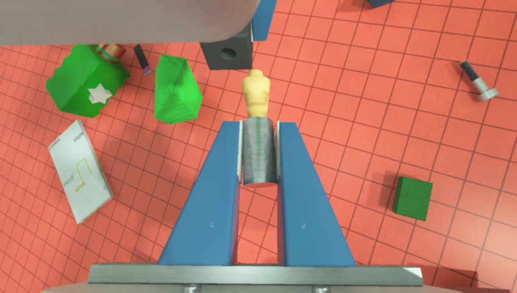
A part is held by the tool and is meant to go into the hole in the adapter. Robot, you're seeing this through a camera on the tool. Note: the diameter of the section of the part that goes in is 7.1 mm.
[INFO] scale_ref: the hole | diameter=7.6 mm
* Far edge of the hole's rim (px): (228, 59)

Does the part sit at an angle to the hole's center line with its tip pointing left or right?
Left

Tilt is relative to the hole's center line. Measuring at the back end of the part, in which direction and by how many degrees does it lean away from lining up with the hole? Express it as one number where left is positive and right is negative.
-3°

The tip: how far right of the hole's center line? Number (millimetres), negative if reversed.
13.4

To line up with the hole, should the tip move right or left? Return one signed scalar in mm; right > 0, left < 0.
-13.4
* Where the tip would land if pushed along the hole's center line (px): (255, 54)
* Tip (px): (255, 73)

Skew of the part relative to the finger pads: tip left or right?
Left
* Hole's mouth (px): (228, 54)
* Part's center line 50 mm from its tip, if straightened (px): (253, 177)
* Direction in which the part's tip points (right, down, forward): [-0.05, -0.95, 0.31]
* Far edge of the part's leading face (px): (254, 77)
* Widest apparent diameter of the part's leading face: 15 px
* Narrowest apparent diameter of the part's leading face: 8 px
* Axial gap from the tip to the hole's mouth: 11.2 mm
